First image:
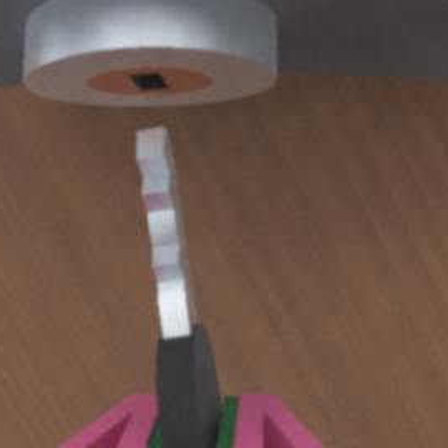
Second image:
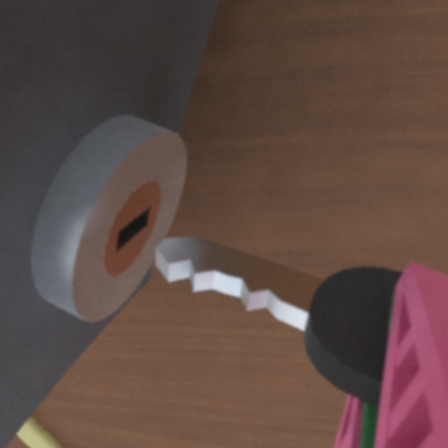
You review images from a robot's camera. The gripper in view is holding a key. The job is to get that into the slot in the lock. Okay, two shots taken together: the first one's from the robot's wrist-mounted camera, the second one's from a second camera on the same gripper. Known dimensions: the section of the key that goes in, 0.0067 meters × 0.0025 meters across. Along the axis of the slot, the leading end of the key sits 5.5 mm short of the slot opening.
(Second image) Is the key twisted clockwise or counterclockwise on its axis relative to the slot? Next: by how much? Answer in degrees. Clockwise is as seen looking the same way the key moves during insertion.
2° counterclockwise
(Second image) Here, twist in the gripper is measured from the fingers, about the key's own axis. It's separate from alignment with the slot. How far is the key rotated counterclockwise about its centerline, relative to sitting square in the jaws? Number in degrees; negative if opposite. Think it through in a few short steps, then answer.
Across its leading end, its midline runs from [159, 260] to [160, 242]
Square in the fingers, that would run from [159, 260] to [160, 242]
So it's rolled about 0°
Final answer: 0
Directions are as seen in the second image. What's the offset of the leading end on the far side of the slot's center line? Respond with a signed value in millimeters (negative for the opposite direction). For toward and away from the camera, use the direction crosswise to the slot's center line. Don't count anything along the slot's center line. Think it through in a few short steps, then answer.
The second image: leading end at [160, 251], slot at [133, 228]
The first image: leading end at [152, 130], slot at [149, 81]
Let g be the gap along the axis, d the offset away from the second image's camera, and s the offset downward in the second image
s ≈ 1.1 mm
In the second image it looks 4.1 mm out along the axis: 0.92 g + 0.39 d = 4.1
In the first image it looks 0.3 mm across the axis (right is positive): -0.51 d - 0.86 s = 0.3
Solving: g = 5.5 mm, d = -2.4 mm
Final answer: -2.4
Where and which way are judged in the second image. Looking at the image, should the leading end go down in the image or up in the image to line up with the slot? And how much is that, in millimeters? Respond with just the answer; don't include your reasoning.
1.1 mm up
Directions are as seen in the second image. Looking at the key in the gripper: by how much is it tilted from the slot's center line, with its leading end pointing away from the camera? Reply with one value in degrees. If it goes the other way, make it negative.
5
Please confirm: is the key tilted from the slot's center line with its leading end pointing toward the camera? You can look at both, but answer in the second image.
No
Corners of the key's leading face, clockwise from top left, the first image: [137, 131], [163, 126], [166, 129], [141, 134]
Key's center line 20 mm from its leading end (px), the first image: [181, 333]
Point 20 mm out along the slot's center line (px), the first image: [150, 277]
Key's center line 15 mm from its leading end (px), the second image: [275, 291]
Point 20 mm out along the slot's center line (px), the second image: [274, 295]
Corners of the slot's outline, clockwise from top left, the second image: [118, 231], [150, 205], [147, 225], [115, 252]
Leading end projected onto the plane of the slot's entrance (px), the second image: [122, 233]
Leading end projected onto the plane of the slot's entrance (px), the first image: [152, 75]
